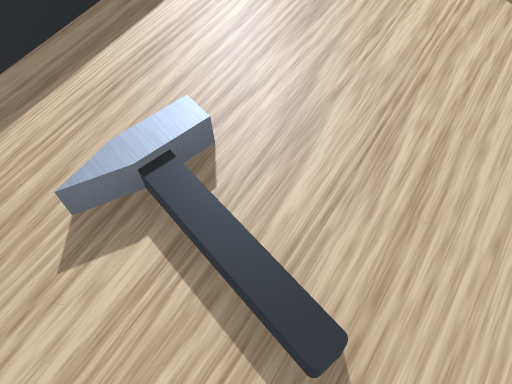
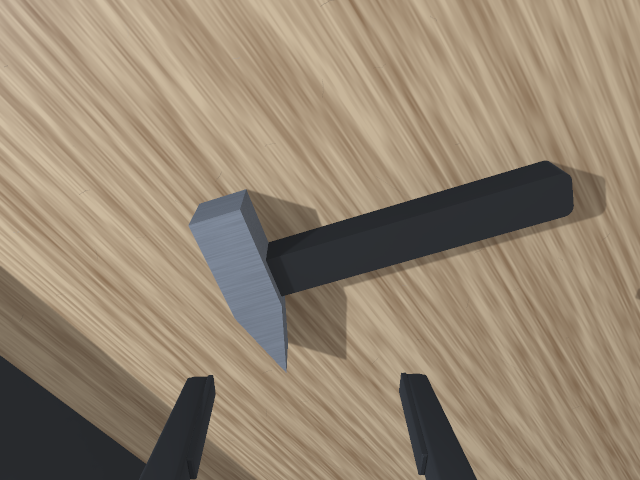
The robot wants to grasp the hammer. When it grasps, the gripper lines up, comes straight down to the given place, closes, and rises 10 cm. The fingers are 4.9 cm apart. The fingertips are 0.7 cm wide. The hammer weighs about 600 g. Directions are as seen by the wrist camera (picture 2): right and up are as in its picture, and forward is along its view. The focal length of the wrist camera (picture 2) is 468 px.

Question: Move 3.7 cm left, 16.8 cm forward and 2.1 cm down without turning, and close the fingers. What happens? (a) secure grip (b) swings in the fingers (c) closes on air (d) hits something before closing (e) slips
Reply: b
